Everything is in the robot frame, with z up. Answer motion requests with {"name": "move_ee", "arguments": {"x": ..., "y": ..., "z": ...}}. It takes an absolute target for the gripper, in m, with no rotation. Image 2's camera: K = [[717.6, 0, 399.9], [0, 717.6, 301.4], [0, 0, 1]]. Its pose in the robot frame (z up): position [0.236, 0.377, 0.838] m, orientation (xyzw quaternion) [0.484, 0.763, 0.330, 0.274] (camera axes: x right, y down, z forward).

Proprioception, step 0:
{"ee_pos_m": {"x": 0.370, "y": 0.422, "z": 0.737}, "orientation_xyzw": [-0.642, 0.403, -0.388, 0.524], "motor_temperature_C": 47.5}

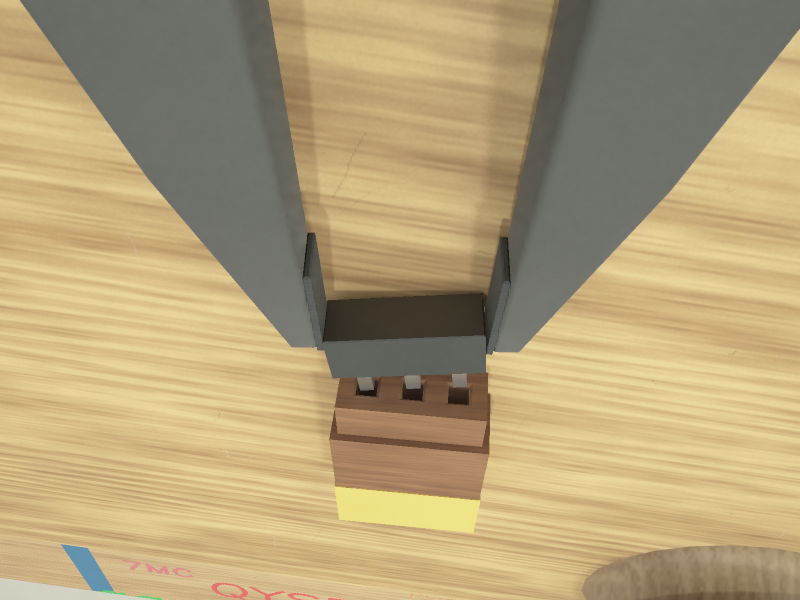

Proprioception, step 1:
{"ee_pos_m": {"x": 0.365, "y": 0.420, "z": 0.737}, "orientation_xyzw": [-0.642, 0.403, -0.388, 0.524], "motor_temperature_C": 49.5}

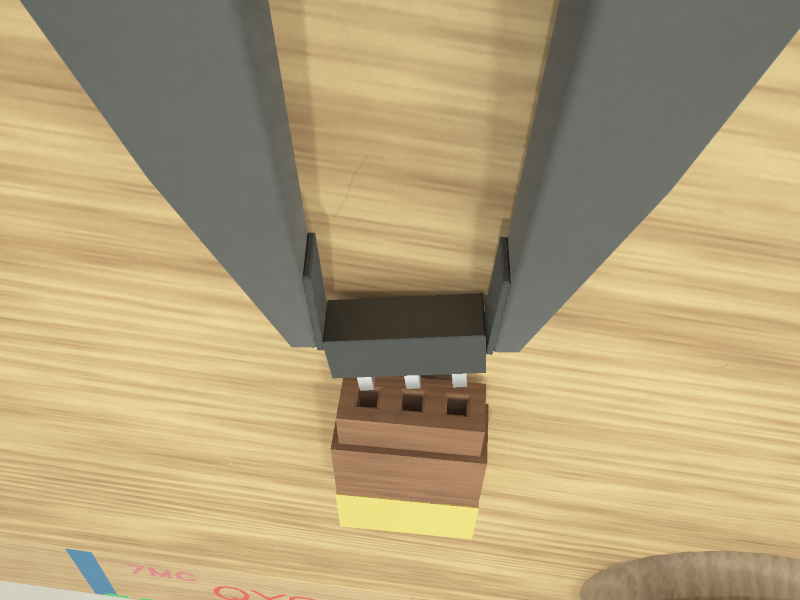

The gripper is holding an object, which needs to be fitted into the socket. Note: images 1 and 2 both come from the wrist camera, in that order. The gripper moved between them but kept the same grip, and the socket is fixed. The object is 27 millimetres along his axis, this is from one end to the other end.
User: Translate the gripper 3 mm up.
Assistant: {"name": "move_ee", "arguments": {"x": 0.365, "y": 0.420, "z": 0.740}}
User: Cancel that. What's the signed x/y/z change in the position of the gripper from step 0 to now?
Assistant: {"x": -0.005, "y": -0.002, "z": 0.000}
